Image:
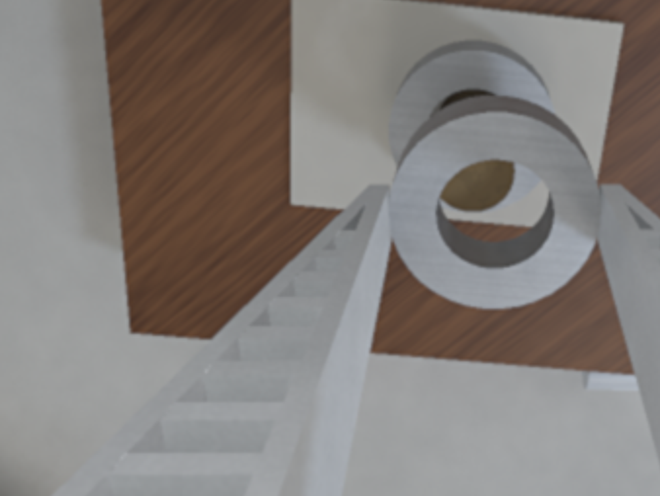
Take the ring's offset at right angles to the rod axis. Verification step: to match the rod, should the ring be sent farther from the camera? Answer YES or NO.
NO
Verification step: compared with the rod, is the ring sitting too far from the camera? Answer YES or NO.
YES
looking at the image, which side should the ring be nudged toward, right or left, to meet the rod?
left
